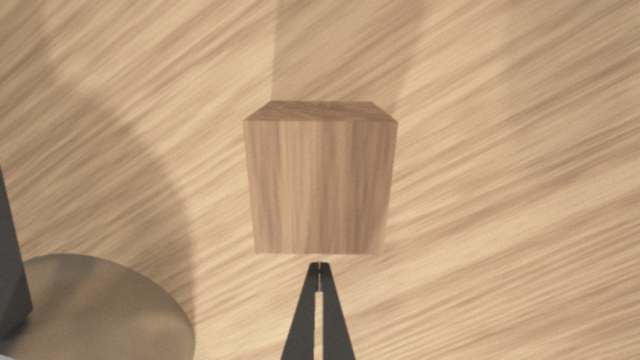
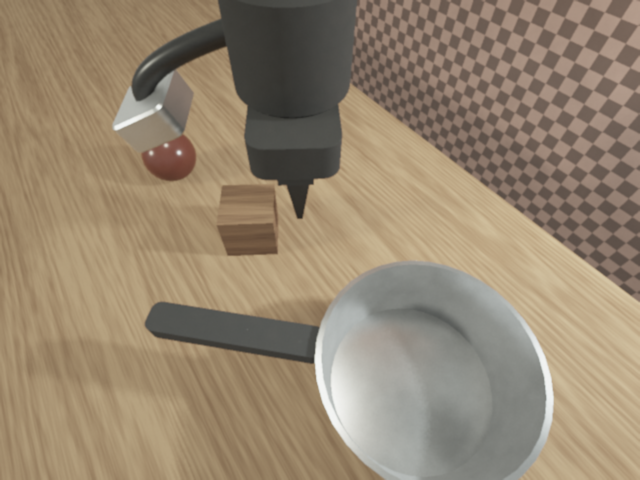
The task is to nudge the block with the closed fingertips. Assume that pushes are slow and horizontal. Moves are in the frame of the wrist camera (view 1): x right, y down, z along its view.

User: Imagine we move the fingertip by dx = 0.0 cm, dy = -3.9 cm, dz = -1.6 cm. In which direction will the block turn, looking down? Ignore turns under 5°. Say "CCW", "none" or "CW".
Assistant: none
